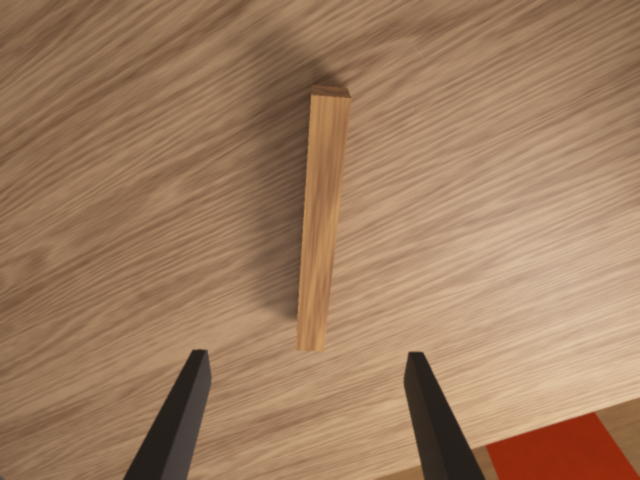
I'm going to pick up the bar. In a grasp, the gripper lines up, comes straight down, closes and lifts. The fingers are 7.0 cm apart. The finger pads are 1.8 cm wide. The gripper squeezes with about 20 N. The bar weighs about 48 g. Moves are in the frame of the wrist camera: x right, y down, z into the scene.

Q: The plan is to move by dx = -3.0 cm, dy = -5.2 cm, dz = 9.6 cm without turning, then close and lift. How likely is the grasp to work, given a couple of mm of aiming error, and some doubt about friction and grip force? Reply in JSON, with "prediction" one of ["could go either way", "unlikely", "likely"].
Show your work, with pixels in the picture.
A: Open fingertips: (203, 226) and (321, 228)
Their height above the table: 0.5 cm
Way in: a finger hits the bar at (326, 257).
Answer: {"prediction": "unlikely"}

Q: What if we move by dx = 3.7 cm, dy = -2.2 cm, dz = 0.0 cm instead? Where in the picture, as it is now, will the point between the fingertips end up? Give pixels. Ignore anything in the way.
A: (411, 303)

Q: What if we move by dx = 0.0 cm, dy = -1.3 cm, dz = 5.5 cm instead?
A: (311, 304)

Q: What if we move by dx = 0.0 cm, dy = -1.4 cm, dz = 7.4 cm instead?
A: (312, 295)

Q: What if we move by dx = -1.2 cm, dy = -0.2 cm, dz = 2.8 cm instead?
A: (281, 341)
